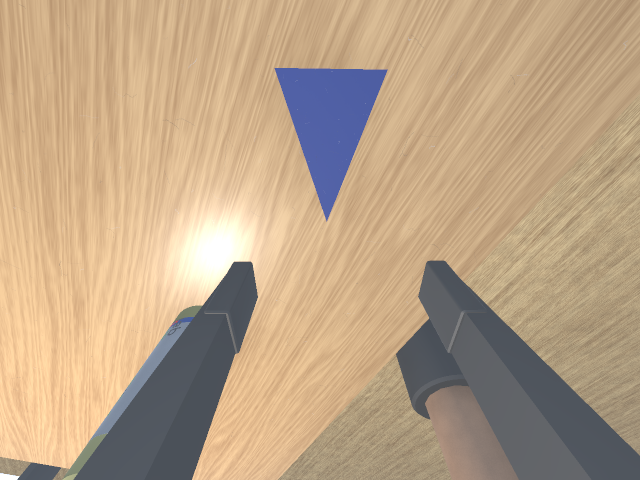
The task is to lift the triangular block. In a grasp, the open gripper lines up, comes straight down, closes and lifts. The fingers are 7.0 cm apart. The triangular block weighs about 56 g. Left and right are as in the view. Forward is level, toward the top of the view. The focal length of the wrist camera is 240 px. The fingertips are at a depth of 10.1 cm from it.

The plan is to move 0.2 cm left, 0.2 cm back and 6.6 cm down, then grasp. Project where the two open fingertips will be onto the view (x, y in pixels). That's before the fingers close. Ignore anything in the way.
(276, 222) and (380, 222)

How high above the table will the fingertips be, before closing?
2.8 cm

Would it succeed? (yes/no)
no

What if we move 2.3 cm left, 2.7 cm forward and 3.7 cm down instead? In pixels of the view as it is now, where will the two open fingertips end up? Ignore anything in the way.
(221, 193) and (359, 192)

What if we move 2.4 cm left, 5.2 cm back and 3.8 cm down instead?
(242, 308) and (347, 308)
